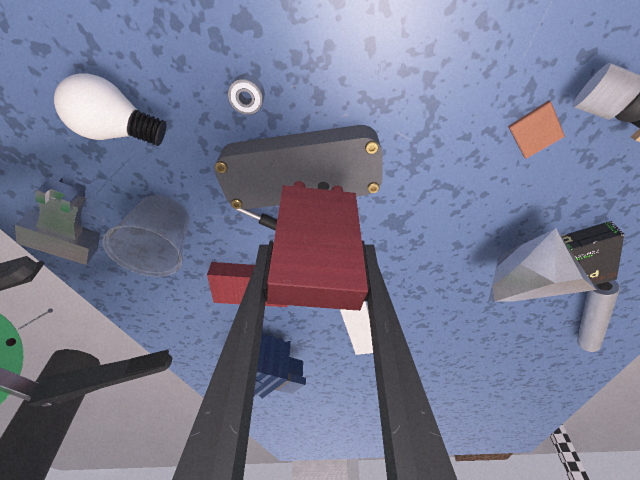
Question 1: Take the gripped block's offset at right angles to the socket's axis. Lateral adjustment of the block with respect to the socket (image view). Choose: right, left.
Left

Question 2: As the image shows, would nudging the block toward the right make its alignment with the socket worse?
Yes

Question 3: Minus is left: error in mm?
7.1 mm

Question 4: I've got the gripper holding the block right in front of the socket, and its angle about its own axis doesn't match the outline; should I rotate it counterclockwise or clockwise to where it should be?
Rotate it 16° counterclockwise.

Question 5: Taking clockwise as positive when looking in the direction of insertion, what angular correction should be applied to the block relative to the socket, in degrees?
-16°

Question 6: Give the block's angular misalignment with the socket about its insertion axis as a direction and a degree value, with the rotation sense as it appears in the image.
clockwise 16 deg

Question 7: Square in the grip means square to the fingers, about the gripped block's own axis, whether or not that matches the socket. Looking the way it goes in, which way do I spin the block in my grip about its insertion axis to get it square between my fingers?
Counterclockwise

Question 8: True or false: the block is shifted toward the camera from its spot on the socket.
True

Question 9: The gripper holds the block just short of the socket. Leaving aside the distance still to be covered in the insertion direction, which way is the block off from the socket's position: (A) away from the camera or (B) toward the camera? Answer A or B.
B
